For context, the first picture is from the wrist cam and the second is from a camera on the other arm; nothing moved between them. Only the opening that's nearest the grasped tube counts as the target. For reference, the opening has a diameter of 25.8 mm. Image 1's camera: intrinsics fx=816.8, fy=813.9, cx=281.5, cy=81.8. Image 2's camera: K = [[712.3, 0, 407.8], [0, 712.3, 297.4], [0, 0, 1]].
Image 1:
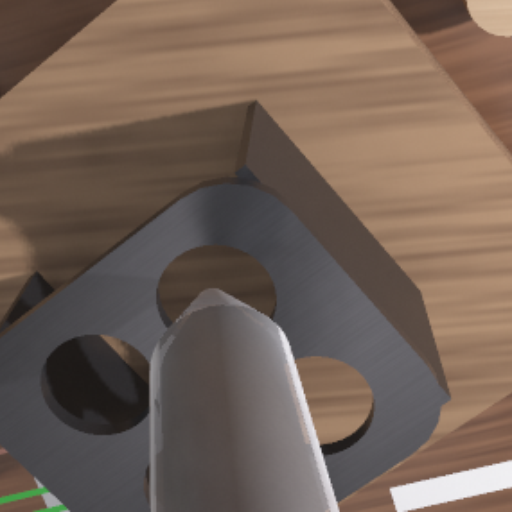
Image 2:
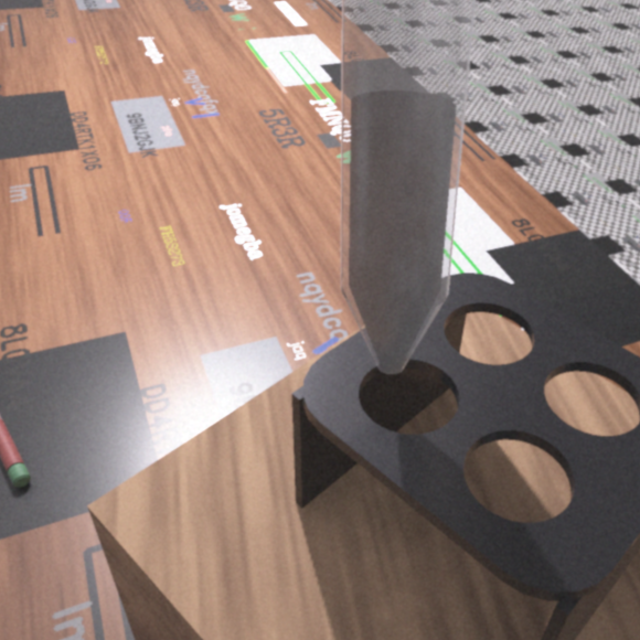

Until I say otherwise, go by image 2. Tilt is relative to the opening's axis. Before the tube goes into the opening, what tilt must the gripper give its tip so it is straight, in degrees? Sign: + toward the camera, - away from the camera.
-10°
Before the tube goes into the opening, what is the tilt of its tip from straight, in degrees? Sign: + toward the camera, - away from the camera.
+10°
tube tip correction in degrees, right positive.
-2
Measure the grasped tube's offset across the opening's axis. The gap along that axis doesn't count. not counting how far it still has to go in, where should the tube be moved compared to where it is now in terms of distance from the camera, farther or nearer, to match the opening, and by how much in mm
farther, 1.0 mm
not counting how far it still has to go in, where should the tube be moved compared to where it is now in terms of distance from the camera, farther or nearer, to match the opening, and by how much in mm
farther, 1.0 mm
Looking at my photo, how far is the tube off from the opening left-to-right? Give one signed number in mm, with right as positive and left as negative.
-5.3 mm
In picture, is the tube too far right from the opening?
No
